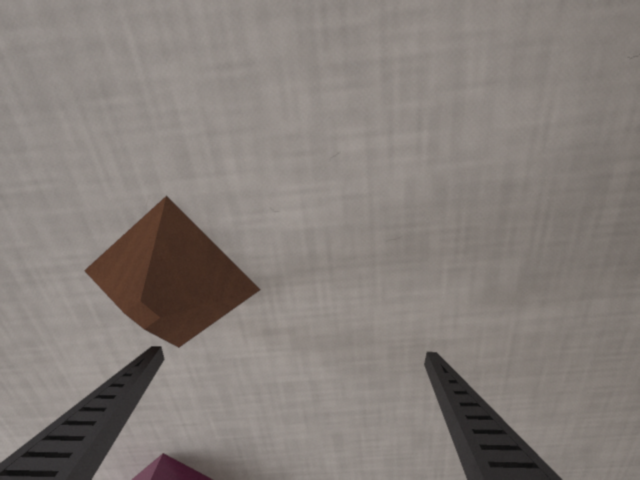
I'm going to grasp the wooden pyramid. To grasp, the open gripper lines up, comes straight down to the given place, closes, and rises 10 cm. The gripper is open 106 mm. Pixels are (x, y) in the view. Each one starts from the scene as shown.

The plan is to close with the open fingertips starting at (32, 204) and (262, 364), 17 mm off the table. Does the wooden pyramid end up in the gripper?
No

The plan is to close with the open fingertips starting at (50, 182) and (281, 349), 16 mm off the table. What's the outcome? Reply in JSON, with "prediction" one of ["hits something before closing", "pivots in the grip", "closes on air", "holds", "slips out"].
{"prediction": "slips out"}

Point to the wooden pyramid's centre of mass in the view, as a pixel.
(165, 289)
